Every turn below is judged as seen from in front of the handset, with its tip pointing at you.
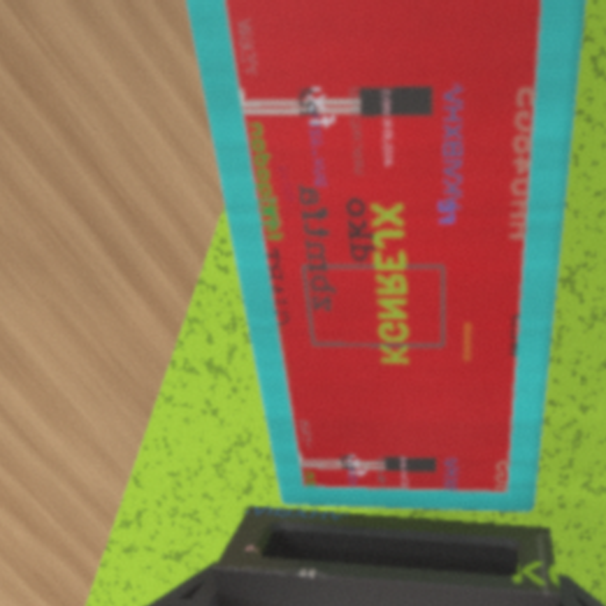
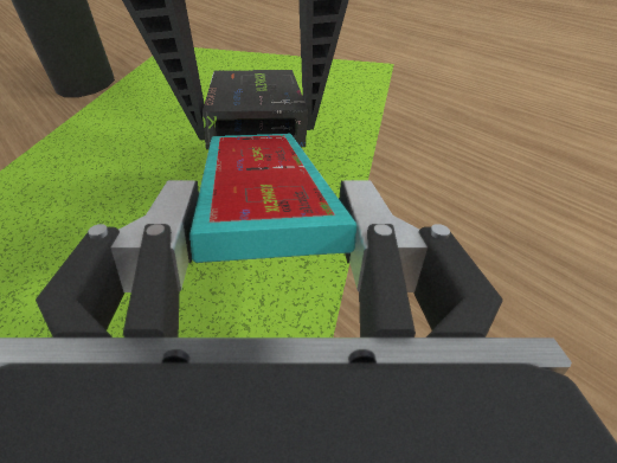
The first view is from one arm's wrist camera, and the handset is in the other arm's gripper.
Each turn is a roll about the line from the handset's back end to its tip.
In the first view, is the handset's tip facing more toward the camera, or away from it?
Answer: Away
